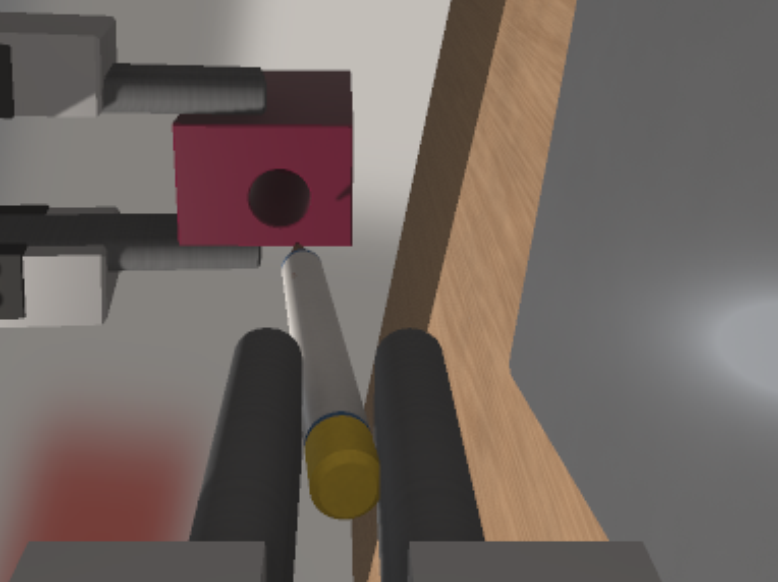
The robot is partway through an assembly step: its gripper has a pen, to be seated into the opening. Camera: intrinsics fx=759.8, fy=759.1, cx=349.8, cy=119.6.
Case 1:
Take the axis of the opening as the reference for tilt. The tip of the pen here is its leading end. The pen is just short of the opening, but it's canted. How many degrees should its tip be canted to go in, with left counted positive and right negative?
-5°

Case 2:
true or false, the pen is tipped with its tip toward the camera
false

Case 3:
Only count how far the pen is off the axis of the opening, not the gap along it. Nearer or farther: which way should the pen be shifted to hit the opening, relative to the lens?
Nearer

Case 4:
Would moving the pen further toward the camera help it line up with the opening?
Yes

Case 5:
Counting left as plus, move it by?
5.8 mm

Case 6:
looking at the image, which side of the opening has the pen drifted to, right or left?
right
